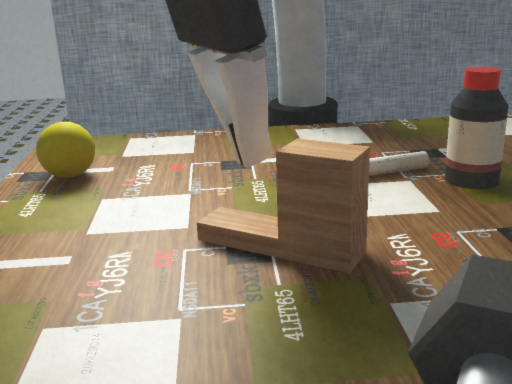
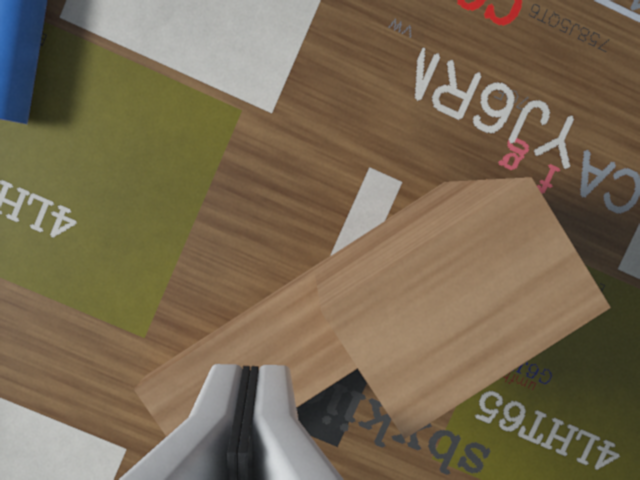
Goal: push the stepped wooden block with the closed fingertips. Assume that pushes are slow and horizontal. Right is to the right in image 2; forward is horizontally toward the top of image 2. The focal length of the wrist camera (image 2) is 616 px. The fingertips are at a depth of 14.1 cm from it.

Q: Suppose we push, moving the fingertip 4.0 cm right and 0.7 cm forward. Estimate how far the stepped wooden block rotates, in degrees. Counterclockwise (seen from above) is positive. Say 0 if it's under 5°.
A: 13
